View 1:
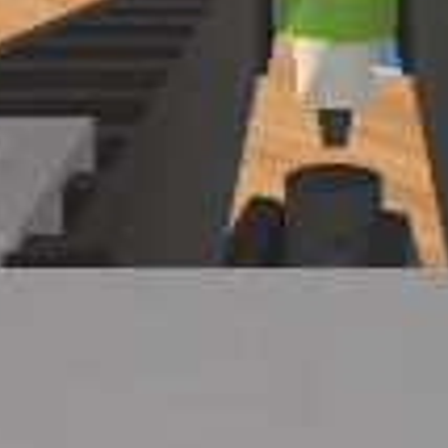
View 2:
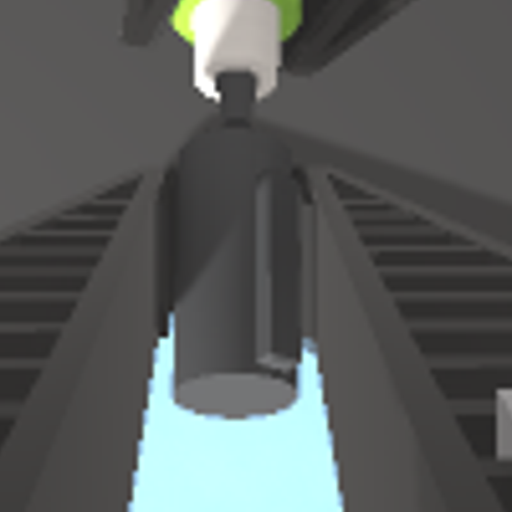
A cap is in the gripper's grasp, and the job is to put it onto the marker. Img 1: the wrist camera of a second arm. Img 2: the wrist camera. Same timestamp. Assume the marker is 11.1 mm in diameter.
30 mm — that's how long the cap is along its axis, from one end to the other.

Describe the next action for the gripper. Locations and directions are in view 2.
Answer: It's lined up and straight, so slide it straight on.
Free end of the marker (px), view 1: [334, 145]
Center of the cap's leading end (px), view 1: [333, 176]
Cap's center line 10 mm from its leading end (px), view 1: [333, 247]
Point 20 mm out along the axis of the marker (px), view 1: [334, 286]
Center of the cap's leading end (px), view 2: [235, 156]
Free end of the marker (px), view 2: [236, 124]
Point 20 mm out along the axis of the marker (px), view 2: [237, 275]
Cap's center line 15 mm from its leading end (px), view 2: [235, 270]
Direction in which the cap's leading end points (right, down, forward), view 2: [-0.01, -0.84, 0.54]
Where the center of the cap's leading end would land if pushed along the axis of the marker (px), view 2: [235, 124]
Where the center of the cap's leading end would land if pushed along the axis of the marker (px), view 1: [333, 145]
